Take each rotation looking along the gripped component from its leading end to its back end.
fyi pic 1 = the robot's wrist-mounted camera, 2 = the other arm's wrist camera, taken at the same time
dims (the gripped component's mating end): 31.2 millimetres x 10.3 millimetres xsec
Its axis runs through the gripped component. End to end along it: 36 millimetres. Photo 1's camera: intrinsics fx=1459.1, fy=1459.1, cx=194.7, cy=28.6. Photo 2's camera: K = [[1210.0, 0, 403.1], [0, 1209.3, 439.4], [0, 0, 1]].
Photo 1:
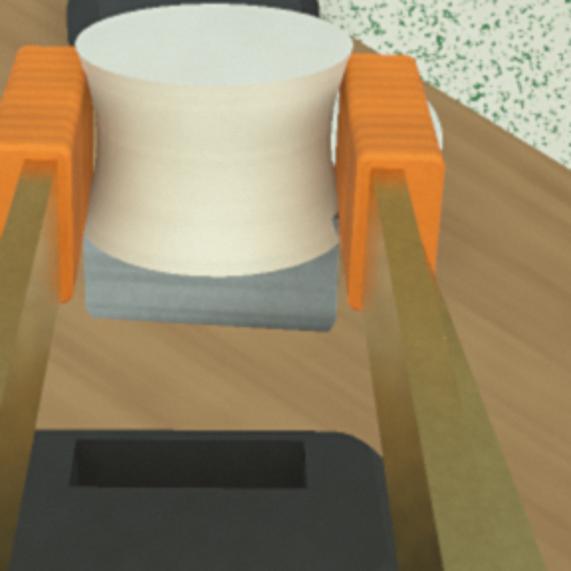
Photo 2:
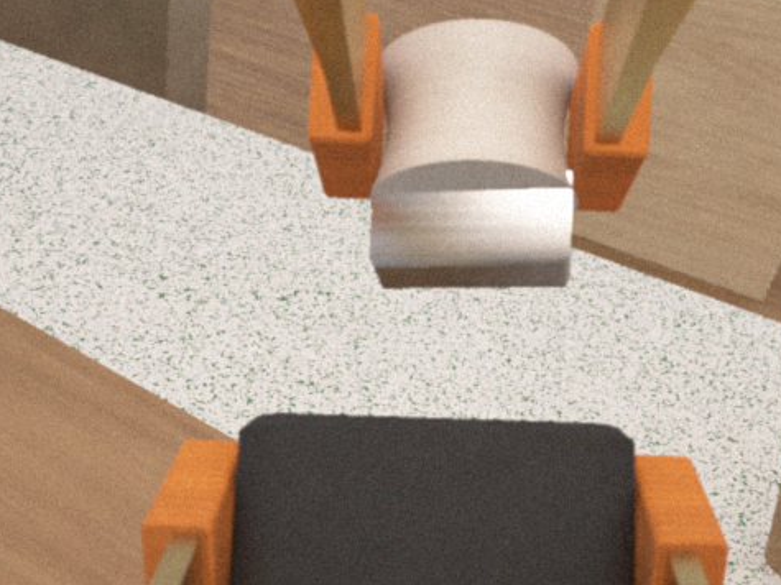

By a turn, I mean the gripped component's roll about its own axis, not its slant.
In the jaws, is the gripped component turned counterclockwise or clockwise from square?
Counterclockwise
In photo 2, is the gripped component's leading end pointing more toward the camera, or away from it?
Toward
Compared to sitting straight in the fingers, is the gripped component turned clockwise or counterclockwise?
Counterclockwise
